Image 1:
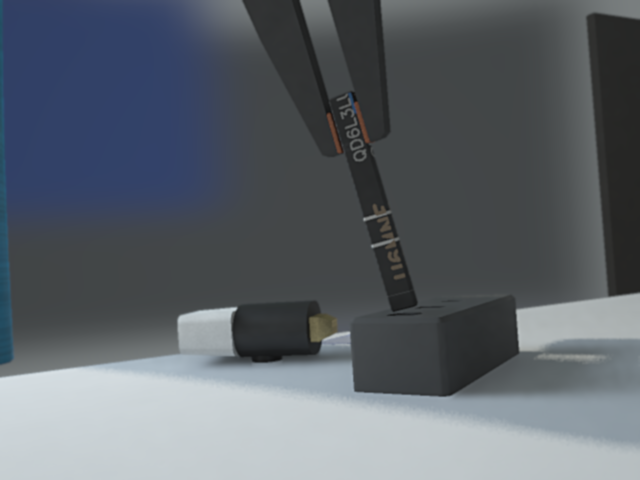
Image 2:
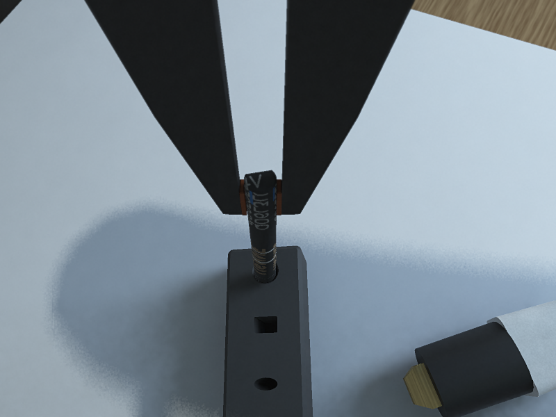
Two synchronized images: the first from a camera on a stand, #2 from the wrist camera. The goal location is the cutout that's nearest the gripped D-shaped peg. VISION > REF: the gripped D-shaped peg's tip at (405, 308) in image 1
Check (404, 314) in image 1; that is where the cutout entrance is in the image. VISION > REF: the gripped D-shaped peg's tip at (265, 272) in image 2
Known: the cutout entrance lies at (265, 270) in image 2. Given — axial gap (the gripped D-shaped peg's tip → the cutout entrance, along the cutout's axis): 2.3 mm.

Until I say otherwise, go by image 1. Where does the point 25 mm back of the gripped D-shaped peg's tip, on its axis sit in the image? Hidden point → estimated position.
(387, 249)

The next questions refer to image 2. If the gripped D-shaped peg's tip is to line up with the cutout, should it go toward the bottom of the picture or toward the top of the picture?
Up

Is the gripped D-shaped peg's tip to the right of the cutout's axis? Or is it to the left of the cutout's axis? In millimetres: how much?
0.3 mm right

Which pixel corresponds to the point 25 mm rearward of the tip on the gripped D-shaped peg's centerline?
(264, 254)

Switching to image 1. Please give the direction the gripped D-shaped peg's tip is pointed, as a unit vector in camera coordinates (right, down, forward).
[0.28, 0.96, 0.00]

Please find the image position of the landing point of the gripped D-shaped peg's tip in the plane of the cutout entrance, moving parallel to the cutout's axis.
(405, 313)

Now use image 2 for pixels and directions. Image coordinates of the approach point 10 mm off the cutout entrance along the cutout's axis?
(261, 266)

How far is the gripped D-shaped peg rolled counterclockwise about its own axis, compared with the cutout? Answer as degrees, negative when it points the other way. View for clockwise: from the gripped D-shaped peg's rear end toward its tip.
10.8

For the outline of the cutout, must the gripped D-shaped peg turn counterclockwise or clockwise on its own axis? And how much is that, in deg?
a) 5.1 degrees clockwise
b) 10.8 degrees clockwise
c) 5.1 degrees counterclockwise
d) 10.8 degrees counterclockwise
b

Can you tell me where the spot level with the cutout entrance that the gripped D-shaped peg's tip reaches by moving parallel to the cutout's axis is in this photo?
(265, 273)

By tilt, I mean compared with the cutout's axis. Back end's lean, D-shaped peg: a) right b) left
a

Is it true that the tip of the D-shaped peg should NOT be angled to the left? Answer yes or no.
yes

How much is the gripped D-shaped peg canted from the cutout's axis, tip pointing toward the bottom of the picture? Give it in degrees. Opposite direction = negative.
7.8

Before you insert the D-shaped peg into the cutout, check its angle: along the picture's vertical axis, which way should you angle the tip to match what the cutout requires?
Up

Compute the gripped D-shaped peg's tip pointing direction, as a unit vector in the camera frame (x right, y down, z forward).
[-0.01, 0.49, 0.87]

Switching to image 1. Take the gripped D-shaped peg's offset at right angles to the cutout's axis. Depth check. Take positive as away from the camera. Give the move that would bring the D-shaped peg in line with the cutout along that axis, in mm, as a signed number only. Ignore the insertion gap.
-1.7

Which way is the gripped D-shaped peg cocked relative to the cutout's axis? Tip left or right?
Right

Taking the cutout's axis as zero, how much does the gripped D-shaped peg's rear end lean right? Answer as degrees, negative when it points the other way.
-12.3
